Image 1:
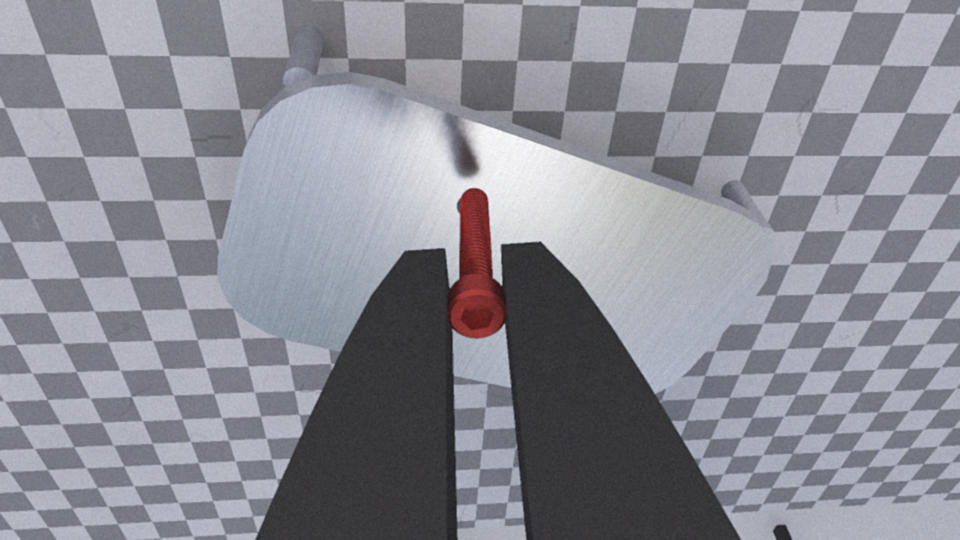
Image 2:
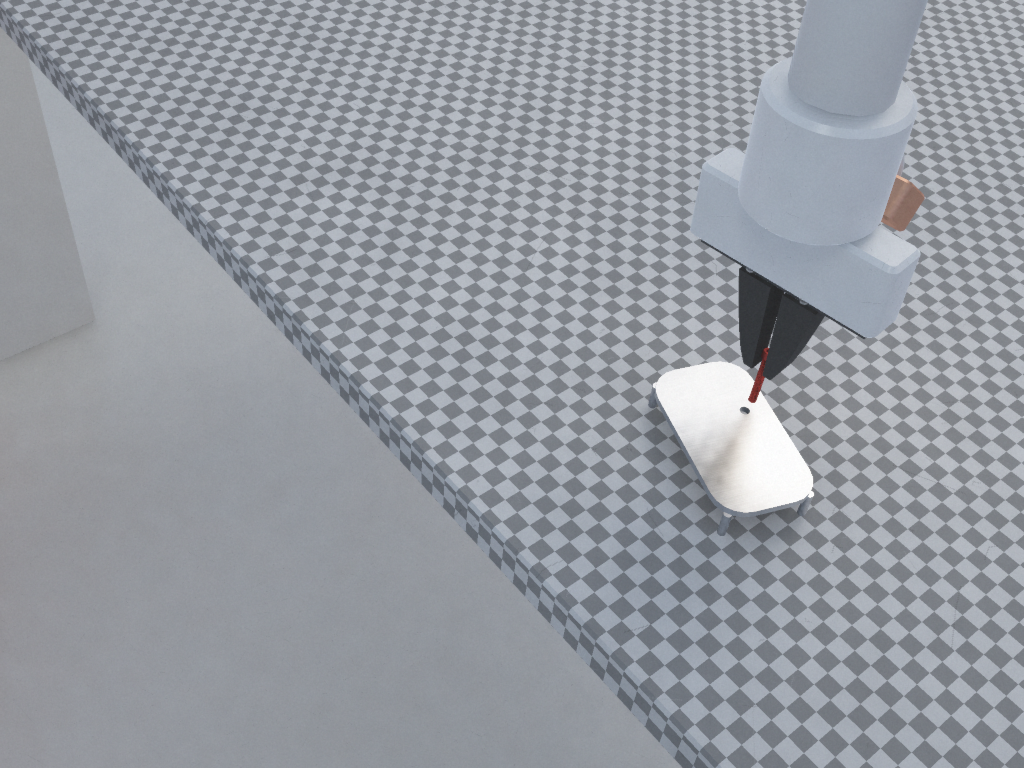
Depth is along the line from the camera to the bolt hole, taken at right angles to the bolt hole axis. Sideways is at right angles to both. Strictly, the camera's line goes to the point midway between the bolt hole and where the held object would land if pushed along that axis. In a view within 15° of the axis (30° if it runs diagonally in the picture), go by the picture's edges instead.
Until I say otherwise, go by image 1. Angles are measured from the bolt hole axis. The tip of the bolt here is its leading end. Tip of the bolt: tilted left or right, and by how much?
Right by 3°
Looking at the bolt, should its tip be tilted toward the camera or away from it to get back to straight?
toward
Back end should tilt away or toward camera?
away
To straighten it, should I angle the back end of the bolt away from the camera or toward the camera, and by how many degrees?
Away from the camera, 11 degrees
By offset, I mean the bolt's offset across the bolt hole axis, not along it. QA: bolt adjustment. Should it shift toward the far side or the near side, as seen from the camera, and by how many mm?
Far side, 4.9 mm
